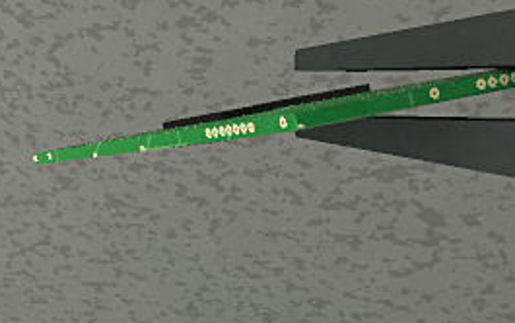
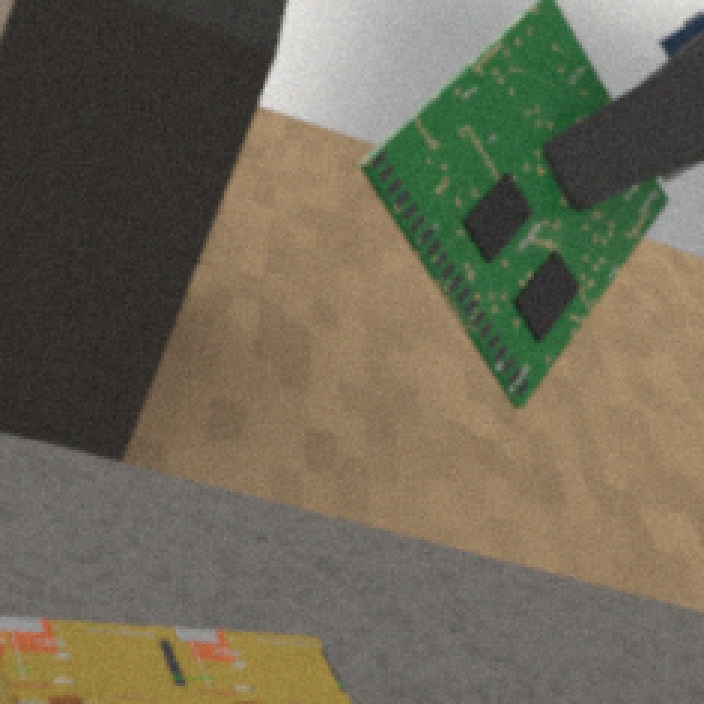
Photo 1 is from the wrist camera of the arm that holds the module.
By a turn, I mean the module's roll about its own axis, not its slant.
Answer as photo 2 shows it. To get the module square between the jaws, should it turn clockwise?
no

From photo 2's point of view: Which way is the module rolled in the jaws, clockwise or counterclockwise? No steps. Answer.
clockwise

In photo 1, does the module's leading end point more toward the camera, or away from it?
away

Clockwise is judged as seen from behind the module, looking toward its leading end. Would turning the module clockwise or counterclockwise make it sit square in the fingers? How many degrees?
clockwise, 10°
